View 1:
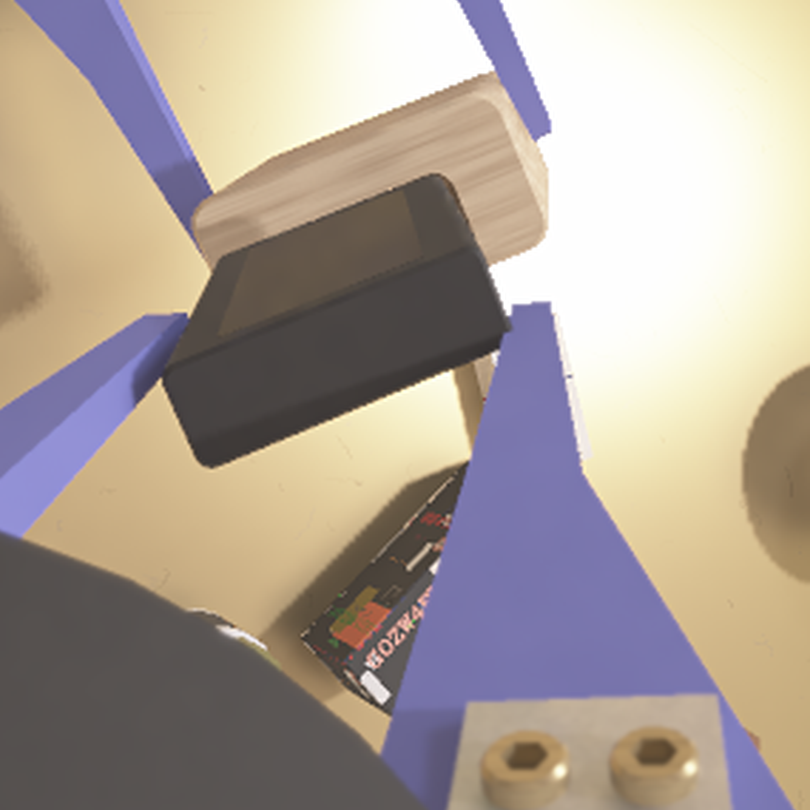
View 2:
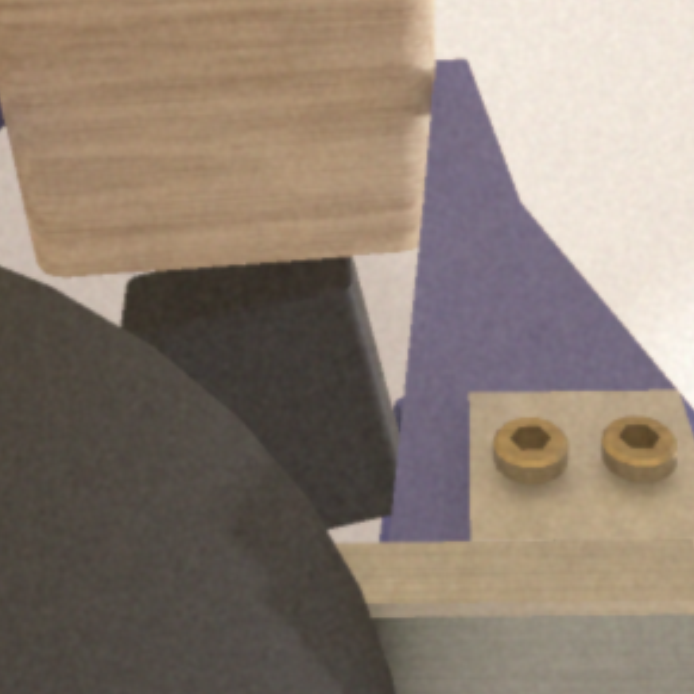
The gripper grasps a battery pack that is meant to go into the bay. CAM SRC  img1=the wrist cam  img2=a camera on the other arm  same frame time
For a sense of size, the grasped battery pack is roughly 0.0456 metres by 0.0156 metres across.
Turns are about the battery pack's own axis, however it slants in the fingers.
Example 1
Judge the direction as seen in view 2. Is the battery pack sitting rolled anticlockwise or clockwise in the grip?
Clockwise

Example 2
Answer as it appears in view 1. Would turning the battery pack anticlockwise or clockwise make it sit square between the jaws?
Clockwise

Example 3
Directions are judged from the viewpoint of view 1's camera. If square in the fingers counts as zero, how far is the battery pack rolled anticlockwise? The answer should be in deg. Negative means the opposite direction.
18
